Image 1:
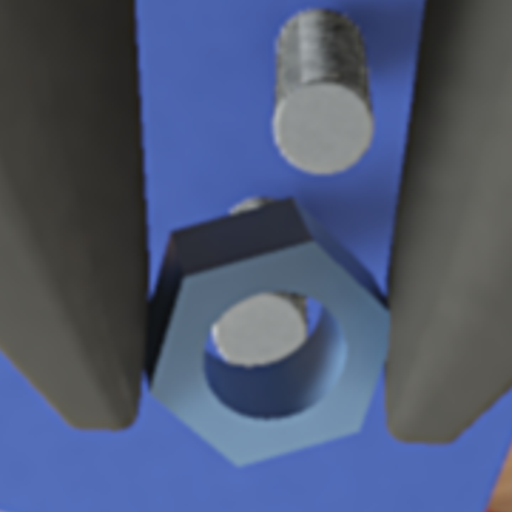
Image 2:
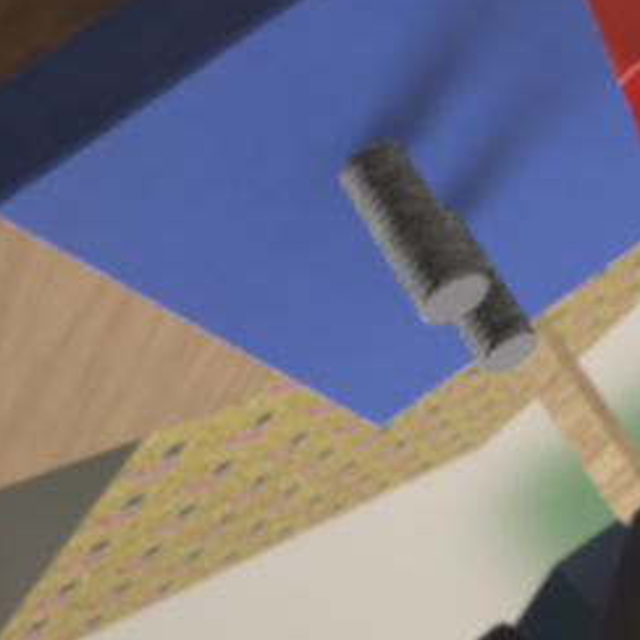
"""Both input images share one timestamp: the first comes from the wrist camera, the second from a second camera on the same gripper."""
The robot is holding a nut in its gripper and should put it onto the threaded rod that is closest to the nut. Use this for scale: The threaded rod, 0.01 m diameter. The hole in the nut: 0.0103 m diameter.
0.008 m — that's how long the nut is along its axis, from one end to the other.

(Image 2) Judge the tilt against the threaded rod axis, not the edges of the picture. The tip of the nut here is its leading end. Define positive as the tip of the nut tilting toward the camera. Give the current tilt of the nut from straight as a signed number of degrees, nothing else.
-4
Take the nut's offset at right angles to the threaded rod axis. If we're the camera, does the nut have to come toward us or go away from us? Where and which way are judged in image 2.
toward us
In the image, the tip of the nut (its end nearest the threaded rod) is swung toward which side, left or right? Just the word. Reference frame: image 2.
left
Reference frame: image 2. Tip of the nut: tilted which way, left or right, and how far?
10° to the left
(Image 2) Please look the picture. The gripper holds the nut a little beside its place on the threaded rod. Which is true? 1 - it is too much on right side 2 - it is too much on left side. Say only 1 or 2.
2
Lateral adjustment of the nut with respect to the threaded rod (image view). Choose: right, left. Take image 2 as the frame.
Right
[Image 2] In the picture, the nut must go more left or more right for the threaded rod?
More right
